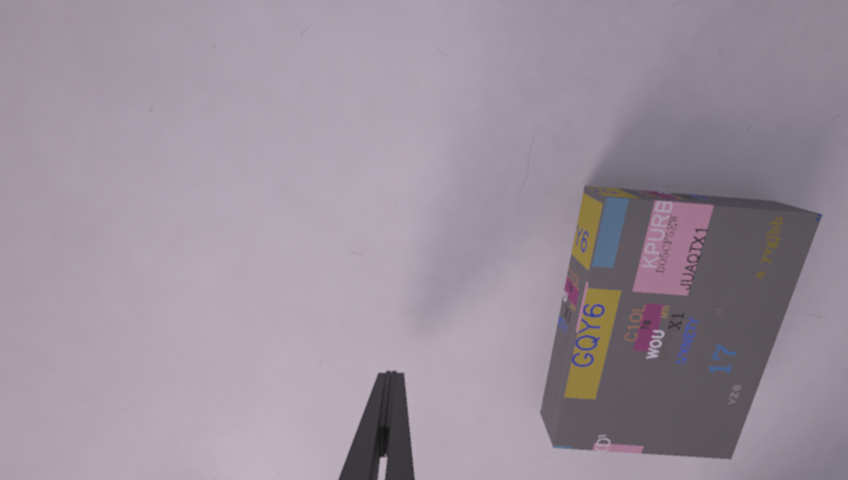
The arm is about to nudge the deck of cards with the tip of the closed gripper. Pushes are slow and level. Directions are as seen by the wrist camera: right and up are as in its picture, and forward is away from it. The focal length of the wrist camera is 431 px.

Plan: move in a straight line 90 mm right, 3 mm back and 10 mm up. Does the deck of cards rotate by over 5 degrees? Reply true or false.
true

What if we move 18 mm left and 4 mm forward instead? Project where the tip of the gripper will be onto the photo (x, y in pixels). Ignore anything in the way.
(343, 380)

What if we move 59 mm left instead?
(226, 384)

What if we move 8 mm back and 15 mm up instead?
(389, 347)

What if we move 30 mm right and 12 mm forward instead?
(473, 373)
